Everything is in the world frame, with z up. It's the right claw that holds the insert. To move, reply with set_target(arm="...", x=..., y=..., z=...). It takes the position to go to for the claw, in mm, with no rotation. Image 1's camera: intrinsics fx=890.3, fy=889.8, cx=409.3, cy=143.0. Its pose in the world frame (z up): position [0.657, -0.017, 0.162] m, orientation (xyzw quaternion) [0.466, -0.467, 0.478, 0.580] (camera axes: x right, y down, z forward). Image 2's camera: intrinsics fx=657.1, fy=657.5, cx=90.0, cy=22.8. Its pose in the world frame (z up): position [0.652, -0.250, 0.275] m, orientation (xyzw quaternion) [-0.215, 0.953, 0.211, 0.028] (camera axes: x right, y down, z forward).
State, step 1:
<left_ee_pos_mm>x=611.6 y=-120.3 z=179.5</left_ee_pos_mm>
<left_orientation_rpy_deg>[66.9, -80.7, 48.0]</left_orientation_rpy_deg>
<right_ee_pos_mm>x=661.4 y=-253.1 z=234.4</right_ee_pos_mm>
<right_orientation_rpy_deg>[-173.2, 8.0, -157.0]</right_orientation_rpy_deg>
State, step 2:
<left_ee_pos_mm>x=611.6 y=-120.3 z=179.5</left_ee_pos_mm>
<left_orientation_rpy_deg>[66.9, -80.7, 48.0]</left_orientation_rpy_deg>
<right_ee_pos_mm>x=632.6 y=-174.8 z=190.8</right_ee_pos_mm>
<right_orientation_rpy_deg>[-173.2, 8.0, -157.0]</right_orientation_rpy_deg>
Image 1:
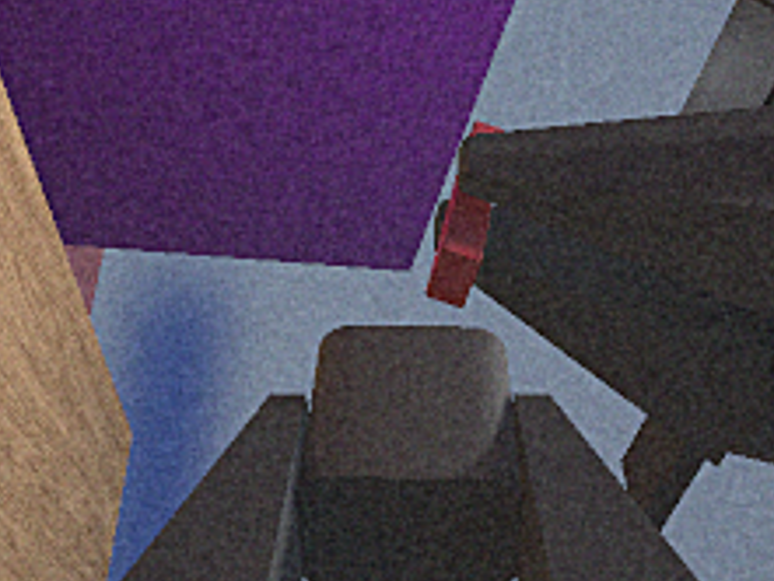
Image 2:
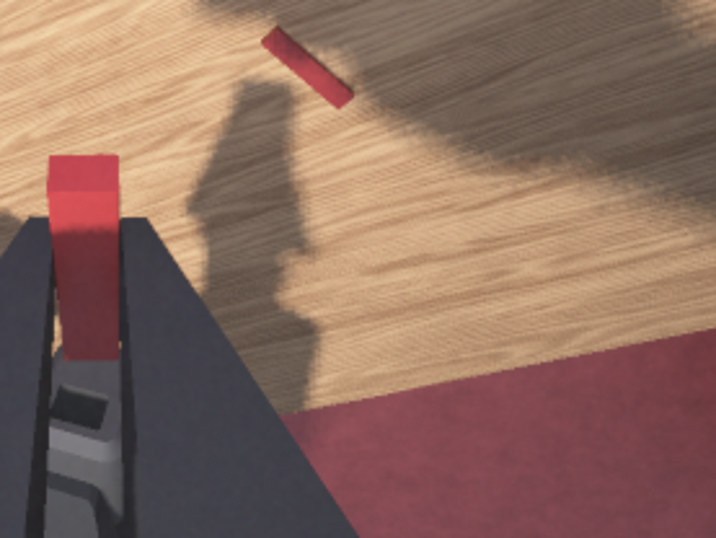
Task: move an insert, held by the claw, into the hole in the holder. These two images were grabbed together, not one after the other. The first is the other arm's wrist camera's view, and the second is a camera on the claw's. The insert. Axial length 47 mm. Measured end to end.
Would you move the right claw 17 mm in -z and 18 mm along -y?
set_target(arm="right", x=632.6, y=-192.8, z=173.8)
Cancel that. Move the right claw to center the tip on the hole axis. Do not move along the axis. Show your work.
Now at x=632.6 y=-174.8 z=190.8
Move by x=3.4 y=1.4 z=-2.2
x: 632.6 + 3.4 = 636.0
y: -174.8 + 1.4 = -173.4
z: 190.8 - 2.2 = 188.6
Answer: set_target(arm="right", x=636.0, y=-173.4, z=188.6)
